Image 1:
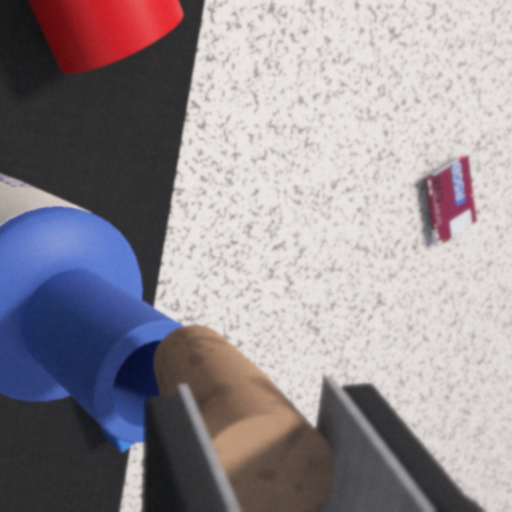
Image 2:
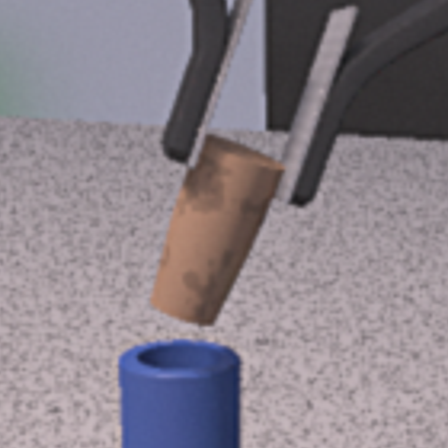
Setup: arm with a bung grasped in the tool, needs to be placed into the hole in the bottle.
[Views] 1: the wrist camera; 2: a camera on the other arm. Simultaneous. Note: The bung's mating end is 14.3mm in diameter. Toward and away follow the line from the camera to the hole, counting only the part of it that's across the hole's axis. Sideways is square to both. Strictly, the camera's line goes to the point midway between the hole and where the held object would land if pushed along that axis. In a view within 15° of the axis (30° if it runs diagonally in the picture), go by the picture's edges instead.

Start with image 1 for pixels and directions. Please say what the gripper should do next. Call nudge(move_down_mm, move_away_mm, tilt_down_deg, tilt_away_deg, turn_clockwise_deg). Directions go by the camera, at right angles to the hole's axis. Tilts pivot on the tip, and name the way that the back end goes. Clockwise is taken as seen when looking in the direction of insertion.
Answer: nudge(6.4, 6.1, -13, 16, 0)
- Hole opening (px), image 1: (153, 383)
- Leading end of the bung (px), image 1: (192, 360)
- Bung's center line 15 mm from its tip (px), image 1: (223, 411)
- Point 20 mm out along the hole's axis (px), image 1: (231, 444)
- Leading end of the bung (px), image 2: (182, 311)
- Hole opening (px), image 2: (180, 356)
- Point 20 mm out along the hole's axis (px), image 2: (177, 247)
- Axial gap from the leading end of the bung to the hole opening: 1.1 cm
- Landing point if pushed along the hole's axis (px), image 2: (183, 371)
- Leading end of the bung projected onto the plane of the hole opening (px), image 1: (152, 334)

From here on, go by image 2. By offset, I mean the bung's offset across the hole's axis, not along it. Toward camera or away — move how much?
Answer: 9 mm away from the camera.
